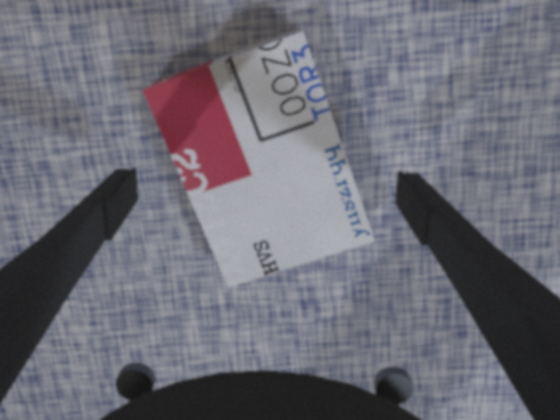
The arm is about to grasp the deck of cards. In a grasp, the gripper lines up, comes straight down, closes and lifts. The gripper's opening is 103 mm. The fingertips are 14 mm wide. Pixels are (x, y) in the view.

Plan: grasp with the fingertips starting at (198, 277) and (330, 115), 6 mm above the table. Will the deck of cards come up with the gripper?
No.
